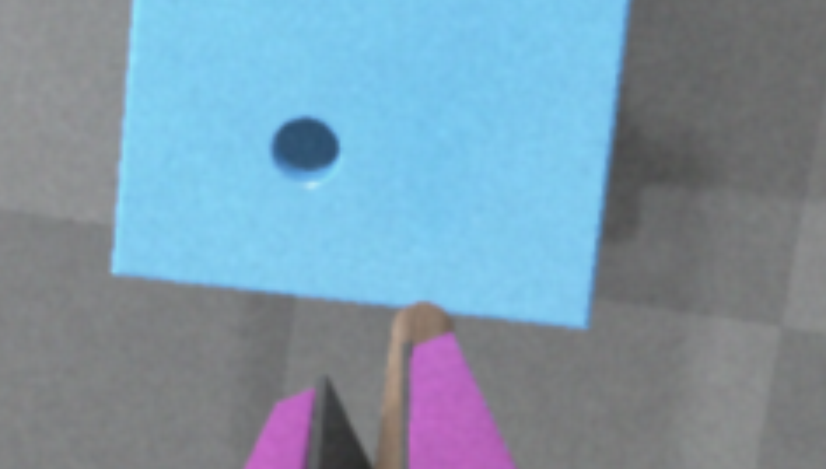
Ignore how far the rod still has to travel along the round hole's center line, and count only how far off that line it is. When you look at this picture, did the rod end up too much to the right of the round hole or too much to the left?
right
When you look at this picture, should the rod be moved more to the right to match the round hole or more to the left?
left
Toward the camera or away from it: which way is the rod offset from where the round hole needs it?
Away
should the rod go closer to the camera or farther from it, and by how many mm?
closer to the camera, 7 mm
